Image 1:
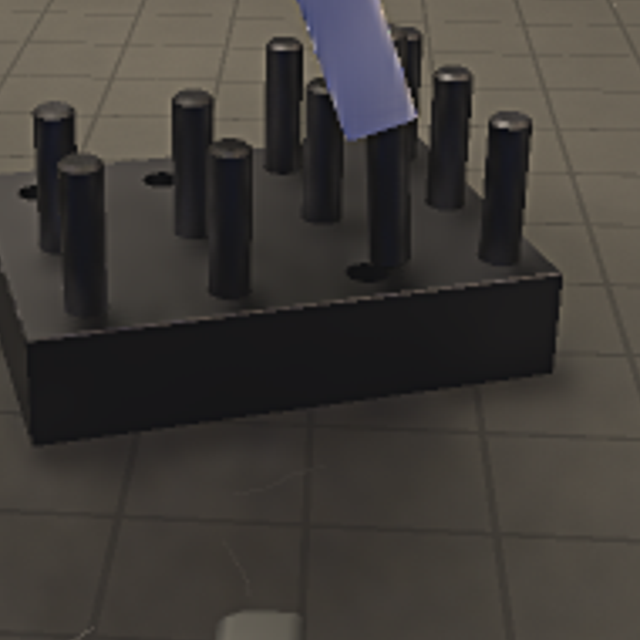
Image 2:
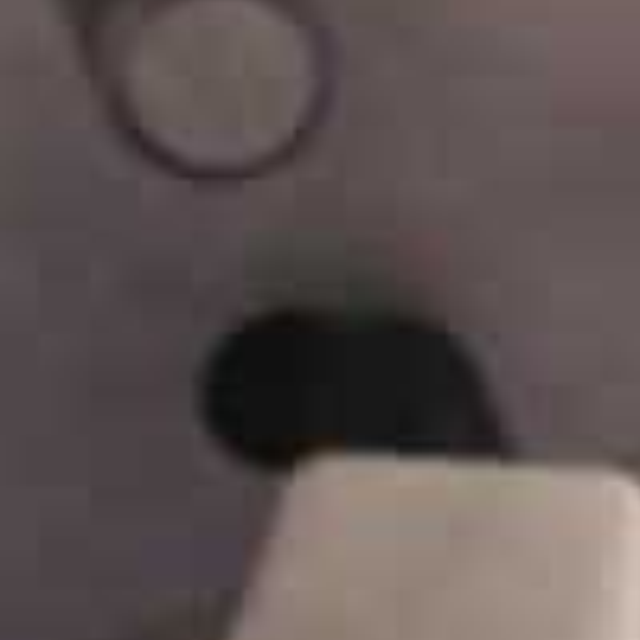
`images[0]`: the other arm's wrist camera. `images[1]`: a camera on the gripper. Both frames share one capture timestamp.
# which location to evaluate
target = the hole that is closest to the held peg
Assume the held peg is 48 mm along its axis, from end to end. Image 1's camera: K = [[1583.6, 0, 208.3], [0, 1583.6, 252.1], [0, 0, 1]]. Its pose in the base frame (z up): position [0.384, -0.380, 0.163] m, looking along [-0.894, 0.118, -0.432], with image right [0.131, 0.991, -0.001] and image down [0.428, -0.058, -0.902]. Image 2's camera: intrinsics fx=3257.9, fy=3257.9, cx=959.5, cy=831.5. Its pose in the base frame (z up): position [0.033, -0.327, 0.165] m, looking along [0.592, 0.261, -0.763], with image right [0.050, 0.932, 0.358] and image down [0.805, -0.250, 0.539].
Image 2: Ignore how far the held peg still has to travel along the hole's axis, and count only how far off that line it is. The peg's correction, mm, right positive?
-4.4 mm

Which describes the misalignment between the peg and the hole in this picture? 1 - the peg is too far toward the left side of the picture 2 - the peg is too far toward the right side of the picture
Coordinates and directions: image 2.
2

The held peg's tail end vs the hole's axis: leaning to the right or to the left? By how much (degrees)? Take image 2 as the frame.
left, 3°

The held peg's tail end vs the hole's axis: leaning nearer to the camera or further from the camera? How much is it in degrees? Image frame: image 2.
nearer, 2°
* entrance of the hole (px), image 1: (367, 272)
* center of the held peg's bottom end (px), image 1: (389, 262)
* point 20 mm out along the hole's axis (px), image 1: (371, 180)
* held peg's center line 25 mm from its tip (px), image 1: (387, 144)
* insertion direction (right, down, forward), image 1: [0.00, 0.90, 0.43]
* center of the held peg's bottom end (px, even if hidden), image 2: (391, 388)
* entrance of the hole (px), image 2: (289, 391)
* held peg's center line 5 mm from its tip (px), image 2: (408, 433)
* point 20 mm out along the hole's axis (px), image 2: (382, 593)
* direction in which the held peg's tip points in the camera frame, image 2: [-0.30, -0.53, 0.79]
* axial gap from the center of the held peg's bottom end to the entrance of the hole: 2.1 mm
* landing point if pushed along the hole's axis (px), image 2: (382, 369)
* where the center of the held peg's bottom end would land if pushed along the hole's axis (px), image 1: (389, 271)

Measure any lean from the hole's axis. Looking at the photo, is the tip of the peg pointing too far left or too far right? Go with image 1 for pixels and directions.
It's pointing too far right.
